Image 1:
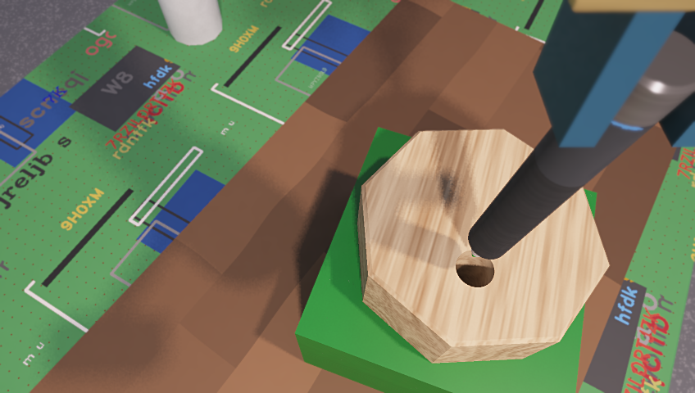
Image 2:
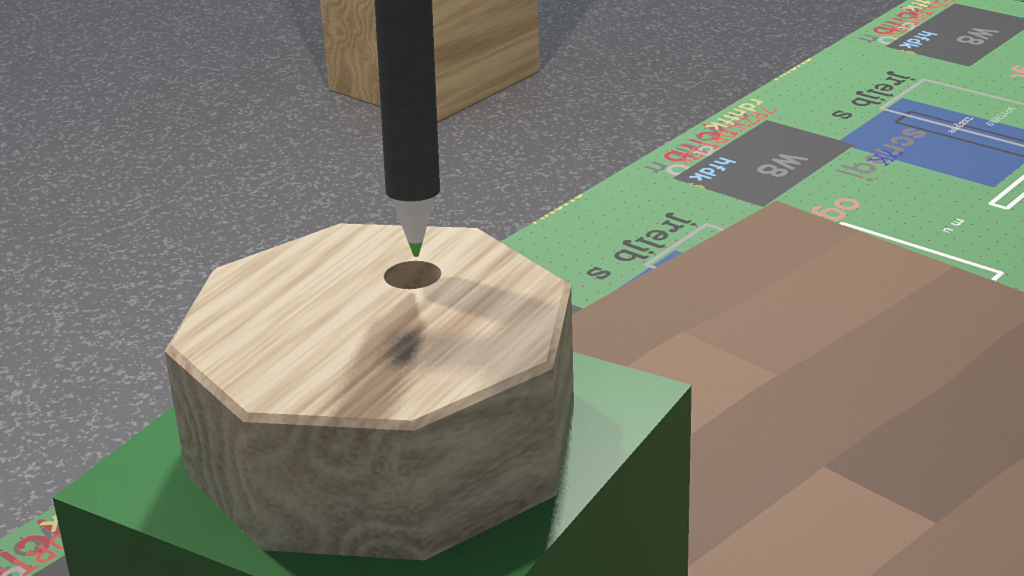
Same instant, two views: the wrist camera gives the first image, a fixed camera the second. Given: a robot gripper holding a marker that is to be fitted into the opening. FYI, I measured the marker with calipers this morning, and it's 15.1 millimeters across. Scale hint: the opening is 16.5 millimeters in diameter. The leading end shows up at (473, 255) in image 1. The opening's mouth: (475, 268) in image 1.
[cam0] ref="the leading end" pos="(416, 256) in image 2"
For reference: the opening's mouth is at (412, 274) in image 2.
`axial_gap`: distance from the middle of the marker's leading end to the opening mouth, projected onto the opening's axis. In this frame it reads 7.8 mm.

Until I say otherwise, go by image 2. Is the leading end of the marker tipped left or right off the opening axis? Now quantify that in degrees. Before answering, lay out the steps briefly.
Leading end at (416, 256)
50 mm back along its center line: (407, 85)
If it were straight, that would be at (403, 91)
The difference has a component of 4.4 px right
At about 3.76 px/mm, that's 4.4 / 3.76 = 1.2 mm
Its tail end leans asin(1.2 / 50) = 1° that way, so its leading end points left
Final answer: Left, 1°
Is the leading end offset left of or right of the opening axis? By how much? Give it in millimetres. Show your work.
Leading end at (416, 256), opening at (412, 274)
Gap along the axis ≈ 7.8 mm
Pushed straight in, it lands at (418, 280)
Its miss has a component of 5.0 px right
Scale that way ≈ 3.53 px/mm
Offset = 5.0 / 3.53 = 1.4 mm
Final answer: Right, 1.4 mm
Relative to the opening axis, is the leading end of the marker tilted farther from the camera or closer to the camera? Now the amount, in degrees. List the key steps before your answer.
If it were straight, the marker would be seen about 61° from end-on
It's seen about 66° from end-on
Its tail end leans 66 - 61 = 5° farther from the camera, so its leading end points closer to the camera
Final answer: Closer, 5°
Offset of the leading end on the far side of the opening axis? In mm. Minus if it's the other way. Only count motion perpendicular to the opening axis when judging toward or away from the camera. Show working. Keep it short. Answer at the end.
Image 2: leading end at (416, 256), opening at (412, 274)
Image 1: leading end at (473, 255), opening at (475, 268)
Let g be the gap along the axis, d the offset away from image 2's camera, and s the offset to the right in image 2
s ≈ 1.4 mm
In image 2 it looks 5.2 mm out along the axis: 0.87 g + 0.49 d = 5.2
In image 1 it looks -3.7 mm across the axis (right is positive): 0.85 d - 0.53 s = -3.7
Solving: g = 7.9 mm, d = -3.5 mm
Final answer: -3.5
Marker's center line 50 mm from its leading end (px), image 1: (517, 209)
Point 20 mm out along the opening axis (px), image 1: (489, 250)
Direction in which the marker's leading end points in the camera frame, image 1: [-0.03, 0.41, 0.91]
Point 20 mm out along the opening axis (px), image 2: (407, 212)
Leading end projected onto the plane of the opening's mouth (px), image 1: (468, 261)
